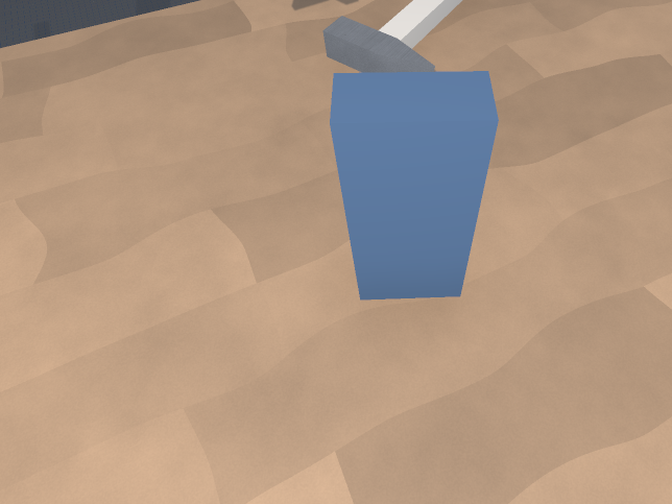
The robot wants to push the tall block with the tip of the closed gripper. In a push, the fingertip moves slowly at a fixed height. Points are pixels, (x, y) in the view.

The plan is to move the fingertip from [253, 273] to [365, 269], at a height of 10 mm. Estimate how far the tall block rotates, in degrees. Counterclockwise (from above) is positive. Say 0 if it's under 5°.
0
